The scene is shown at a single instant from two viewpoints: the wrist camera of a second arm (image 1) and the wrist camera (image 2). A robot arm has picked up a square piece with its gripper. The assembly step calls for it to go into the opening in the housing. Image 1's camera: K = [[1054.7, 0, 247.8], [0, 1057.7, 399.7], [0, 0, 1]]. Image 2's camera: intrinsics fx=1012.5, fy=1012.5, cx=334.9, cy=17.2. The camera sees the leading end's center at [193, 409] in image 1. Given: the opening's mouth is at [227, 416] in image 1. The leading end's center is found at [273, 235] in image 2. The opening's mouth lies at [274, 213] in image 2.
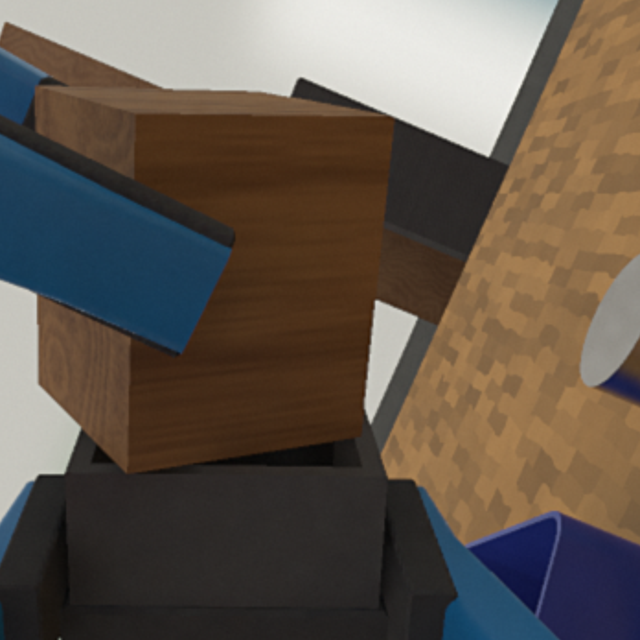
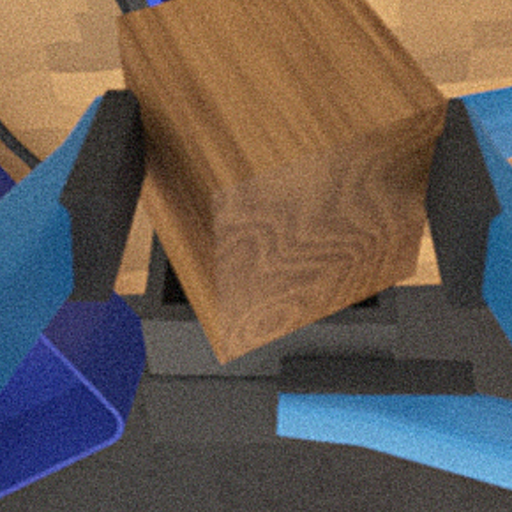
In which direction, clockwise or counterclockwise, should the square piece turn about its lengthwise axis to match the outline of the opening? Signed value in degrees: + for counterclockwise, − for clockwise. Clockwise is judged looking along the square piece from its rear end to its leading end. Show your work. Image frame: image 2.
Across its leading end, its midline runs from [177, 275] to [362, 197]
Matched to the opening, that would run from [170, 233] to [376, 237]
So it's rolled about 28° counterclockwise
=> -28

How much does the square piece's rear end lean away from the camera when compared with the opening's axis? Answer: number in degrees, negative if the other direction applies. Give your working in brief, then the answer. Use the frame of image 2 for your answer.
If it were straight, the square piece would be seen about 32° from end-on
It's seen about 35° from end-on
Its rear end leans 35 - 32 = 3° away from the camera, so its leading end points towards the camera
=> 3

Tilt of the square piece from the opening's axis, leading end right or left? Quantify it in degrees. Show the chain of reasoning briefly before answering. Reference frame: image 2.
Leading end at [273, 235]
50 mm back along its center line: [276, 62]
If it were straight, that would be at [276, 70]
The difference has a component of 0.3 px left
At about 5.99 px/mm, that's 0.3 / 5.99 = 0.1 mm
Its rear end leans asin(0.1 / 50) = 0° that way
=> 0°

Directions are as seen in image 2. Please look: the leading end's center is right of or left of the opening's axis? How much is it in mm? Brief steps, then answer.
Leading end at [273, 235], opening at [274, 213]
Gap along the axis ≈ 1.2 mm
Pushed straight in, it lands at [273, 238]
Its miss has a component of 0.1 px left
Scale that way ≈ 4.9 px/mm
Offset = 0.1 / 4.9 = 0.0 mm
=> 0.0 mm

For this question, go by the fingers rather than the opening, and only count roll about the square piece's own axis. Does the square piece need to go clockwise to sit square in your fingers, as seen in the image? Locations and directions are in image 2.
Yes

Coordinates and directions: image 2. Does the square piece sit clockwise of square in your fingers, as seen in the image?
No

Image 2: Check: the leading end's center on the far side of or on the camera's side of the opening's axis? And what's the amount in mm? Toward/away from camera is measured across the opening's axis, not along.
Camera's side, 5.9 mm
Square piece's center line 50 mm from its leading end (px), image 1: [206, 107]
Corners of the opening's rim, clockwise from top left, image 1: [118, 375], [337, 378], [362, 467], [90, 463]
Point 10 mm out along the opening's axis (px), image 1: [228, 360]
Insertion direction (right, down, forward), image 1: [-0.02, 0.94, 0.35]
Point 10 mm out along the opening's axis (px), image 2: [274, 185]
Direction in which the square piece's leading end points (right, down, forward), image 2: [-0.05, 0.73, 0.68]
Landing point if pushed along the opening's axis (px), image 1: [193, 416]

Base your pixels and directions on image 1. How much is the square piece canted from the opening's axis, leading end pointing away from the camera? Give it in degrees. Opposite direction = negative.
0
